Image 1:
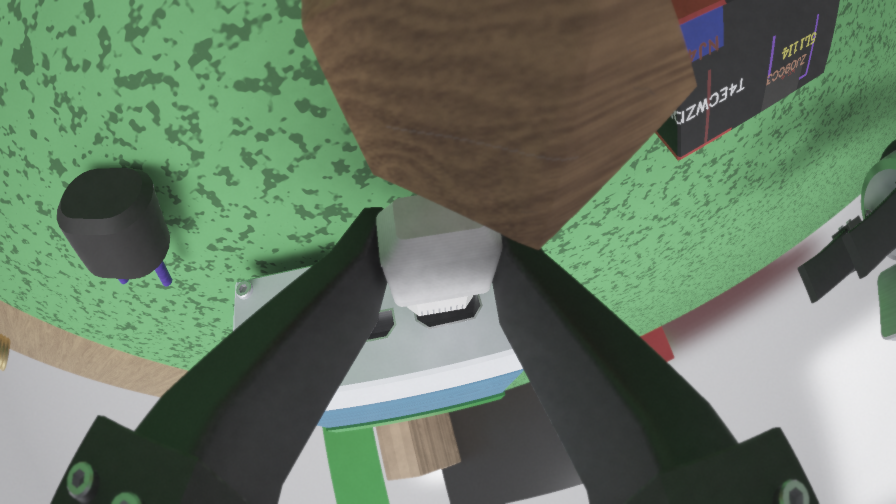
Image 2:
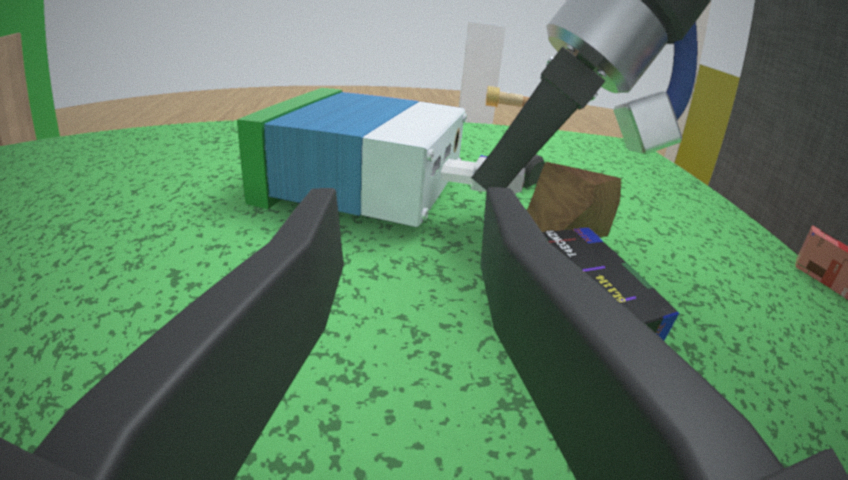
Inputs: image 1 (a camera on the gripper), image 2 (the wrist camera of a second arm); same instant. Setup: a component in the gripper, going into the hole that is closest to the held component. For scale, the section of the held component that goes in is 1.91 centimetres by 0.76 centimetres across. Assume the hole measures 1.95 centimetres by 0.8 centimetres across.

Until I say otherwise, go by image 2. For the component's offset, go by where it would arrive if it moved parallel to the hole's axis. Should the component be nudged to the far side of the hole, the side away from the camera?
No

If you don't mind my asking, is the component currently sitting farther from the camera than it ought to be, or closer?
farther

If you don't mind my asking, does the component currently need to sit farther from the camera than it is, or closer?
closer

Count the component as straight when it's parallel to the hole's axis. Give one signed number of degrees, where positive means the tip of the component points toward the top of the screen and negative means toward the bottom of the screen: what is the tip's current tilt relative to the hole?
-3.0

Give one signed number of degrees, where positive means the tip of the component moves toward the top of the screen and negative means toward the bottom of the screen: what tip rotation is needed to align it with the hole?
3.0

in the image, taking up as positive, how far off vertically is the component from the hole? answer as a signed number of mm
-1 mm

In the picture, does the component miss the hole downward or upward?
It misses downward in the picture.

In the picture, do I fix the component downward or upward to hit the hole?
Fix it upward in the picture.
